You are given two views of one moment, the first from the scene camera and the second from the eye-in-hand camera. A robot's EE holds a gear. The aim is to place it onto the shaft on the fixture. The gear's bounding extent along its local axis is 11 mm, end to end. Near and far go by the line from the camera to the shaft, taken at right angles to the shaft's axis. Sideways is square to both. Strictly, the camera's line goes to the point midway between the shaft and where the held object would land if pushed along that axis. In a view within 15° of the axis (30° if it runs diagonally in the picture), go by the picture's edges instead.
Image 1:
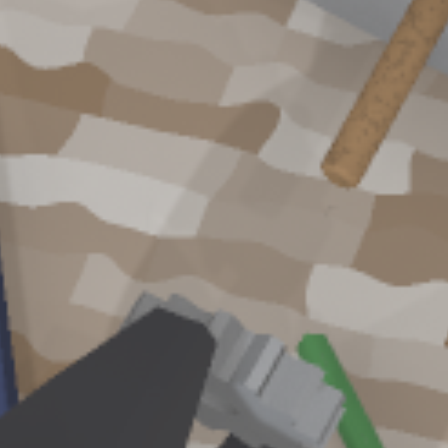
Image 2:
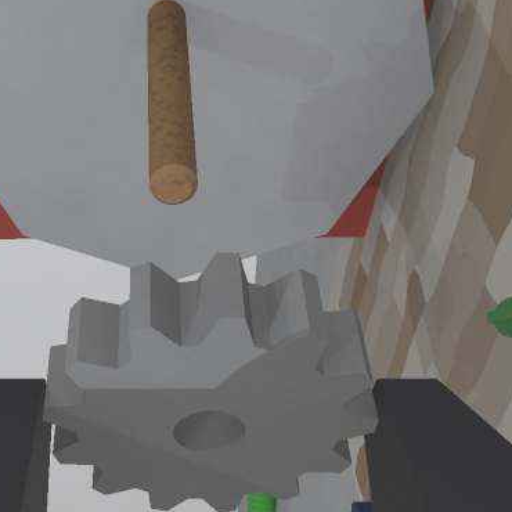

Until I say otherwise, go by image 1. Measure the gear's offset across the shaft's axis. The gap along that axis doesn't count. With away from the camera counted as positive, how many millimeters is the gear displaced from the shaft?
4.1 mm
